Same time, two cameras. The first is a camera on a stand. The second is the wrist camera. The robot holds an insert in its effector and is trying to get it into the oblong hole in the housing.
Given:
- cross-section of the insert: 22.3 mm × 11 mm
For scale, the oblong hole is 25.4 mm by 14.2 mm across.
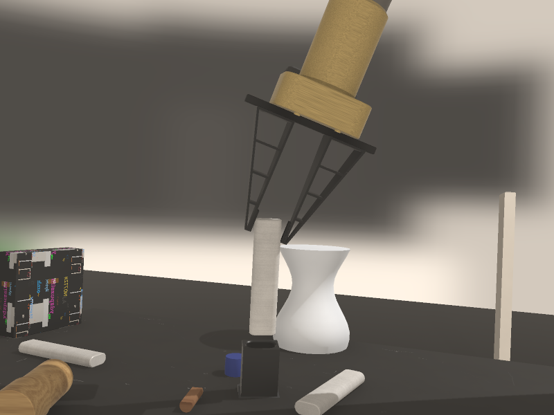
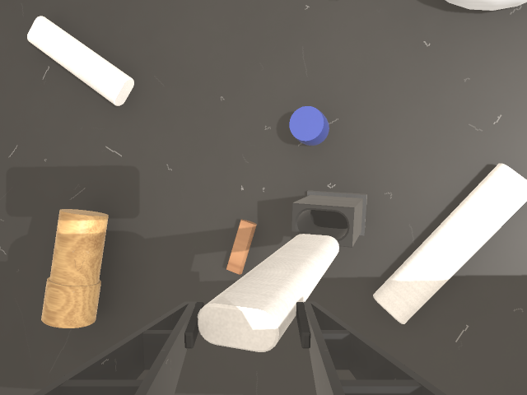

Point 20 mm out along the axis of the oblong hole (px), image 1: (261, 321)
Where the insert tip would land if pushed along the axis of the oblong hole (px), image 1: (261, 348)
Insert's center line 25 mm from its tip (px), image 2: (303, 258)
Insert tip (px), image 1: (262, 333)
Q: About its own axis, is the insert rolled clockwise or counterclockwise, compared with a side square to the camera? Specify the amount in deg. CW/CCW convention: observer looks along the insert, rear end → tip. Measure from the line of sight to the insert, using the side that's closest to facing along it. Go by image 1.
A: 7 degrees counterclockwise
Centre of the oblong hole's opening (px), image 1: (260, 344)
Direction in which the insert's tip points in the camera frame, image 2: [0.32, -0.10, 0.94]
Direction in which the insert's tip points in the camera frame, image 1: [-0.05, 0.99, 0.12]
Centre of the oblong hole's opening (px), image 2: (321, 225)
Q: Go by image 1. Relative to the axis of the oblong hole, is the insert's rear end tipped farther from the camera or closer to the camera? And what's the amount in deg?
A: 0 degrees
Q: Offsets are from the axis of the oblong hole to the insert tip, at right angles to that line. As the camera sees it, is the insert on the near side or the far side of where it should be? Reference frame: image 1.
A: the near side
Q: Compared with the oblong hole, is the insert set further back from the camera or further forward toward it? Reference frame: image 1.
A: Further forward
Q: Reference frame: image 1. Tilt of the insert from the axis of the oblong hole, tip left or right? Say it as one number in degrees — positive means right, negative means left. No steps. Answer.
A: 0
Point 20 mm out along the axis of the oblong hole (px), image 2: (313, 232)
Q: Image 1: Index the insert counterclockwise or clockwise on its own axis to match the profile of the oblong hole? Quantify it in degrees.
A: 1 degree clockwise
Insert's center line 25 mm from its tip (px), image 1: (263, 304)
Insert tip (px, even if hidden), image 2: (315, 246)
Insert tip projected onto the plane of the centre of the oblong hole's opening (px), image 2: (320, 240)
